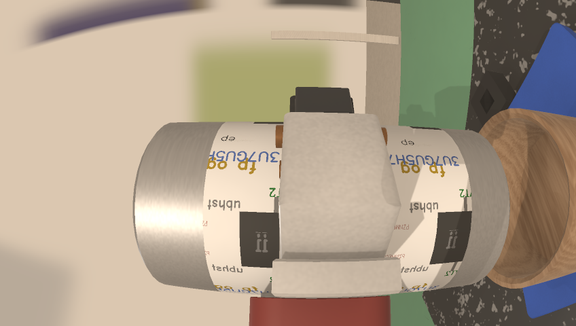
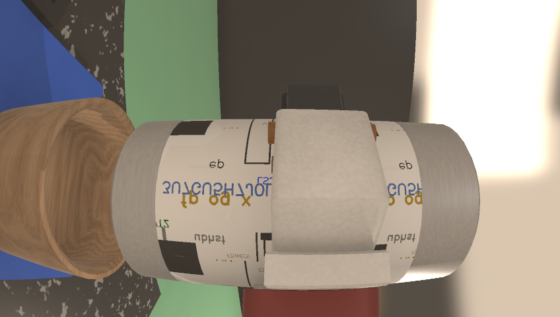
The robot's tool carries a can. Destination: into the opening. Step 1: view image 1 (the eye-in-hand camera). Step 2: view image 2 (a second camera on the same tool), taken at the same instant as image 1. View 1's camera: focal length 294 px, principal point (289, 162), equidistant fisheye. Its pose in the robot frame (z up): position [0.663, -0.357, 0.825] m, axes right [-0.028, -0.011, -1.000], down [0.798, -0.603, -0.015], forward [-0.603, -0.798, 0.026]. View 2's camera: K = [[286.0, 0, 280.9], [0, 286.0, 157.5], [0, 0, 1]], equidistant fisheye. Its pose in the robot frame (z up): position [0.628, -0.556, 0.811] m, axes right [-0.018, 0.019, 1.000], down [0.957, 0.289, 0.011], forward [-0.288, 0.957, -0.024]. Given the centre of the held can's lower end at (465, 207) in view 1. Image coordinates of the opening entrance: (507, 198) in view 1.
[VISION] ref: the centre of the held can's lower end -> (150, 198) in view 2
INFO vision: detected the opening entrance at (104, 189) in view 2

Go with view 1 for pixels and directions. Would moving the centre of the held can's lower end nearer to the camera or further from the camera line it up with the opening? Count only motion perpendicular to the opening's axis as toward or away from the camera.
further

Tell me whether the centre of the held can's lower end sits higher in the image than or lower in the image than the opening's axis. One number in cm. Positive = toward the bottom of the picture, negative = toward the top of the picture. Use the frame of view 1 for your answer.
0.27

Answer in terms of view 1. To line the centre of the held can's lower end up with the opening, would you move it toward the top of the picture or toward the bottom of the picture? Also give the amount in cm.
up, 0.27 cm

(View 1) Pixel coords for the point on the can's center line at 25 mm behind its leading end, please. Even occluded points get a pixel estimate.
(410, 209)

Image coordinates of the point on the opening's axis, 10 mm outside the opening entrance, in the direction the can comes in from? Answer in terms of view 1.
(490, 199)

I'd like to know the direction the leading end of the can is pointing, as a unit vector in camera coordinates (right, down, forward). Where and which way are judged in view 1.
[1.00, 0.02, -0.03]

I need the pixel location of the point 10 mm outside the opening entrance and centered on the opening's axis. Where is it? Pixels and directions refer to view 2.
(122, 190)

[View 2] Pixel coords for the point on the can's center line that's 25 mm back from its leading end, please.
(209, 201)

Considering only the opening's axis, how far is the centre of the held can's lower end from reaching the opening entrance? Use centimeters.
2.45 cm

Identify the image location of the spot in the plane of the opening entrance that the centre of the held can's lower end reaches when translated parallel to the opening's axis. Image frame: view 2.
(103, 195)

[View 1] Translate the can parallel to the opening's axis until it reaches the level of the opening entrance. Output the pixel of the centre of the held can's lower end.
(508, 205)
